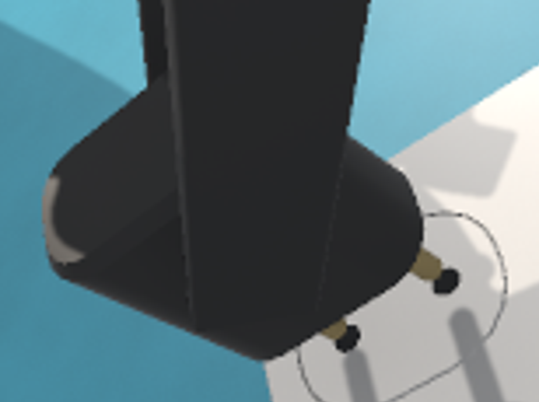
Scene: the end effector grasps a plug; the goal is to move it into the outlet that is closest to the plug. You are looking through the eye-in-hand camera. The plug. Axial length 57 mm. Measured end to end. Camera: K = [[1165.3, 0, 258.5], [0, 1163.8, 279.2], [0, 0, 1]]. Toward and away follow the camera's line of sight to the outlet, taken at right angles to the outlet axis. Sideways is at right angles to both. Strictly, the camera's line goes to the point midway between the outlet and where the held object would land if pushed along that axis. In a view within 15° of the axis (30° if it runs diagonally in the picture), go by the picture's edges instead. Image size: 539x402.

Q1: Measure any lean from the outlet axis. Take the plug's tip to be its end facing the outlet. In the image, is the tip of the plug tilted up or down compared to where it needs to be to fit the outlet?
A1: up
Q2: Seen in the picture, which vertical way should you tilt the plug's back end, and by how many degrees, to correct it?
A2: Up, 8°
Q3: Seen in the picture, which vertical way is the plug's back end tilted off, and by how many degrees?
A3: Down, 8°
